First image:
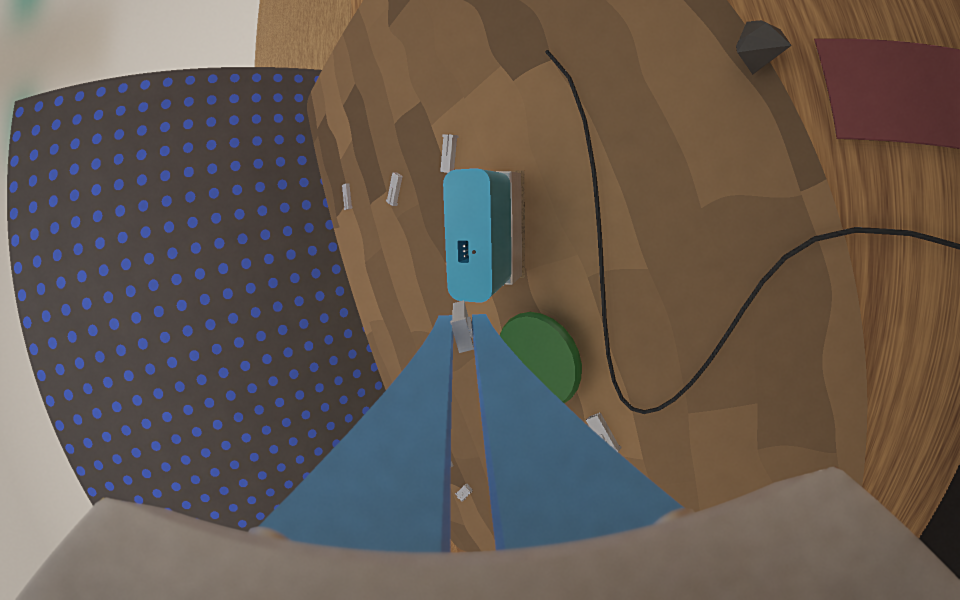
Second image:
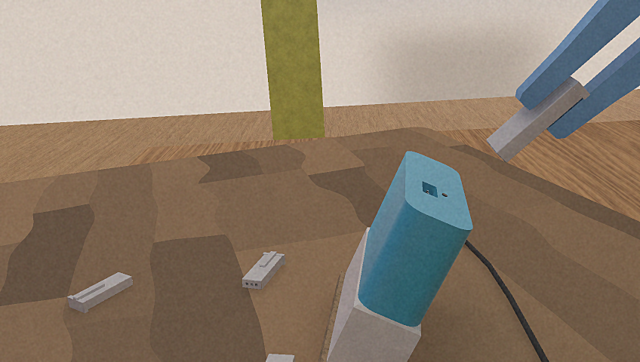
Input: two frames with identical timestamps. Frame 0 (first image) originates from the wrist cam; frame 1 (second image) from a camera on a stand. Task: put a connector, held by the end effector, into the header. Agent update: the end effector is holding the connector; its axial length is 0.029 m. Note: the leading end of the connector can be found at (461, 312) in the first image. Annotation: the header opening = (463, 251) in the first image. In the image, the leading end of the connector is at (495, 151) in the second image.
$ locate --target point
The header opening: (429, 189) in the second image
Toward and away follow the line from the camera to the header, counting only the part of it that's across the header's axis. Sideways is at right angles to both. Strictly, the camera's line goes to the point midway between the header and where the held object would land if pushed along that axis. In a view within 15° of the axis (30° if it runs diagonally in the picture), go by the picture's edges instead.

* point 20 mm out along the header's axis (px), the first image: (446, 258)
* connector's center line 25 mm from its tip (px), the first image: (462, 332)
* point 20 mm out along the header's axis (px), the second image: (455, 139)
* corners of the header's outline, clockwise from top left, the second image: (422, 180), (436, 187), (437, 198), (422, 191)
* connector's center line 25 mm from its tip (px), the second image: (563, 92)
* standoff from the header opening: 26 mm
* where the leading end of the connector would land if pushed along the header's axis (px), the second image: (456, 223)
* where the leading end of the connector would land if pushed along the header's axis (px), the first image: (480, 296)
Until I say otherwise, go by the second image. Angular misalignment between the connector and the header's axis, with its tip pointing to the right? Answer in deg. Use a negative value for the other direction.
-21
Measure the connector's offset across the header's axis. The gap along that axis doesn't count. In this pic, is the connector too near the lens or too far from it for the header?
Too near
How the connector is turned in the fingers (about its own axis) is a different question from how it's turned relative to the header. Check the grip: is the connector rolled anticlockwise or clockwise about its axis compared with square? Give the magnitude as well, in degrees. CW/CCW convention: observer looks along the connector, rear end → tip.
anticlockwise, 13 degrees
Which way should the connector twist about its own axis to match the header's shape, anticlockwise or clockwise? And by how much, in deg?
clockwise, 13 degrees
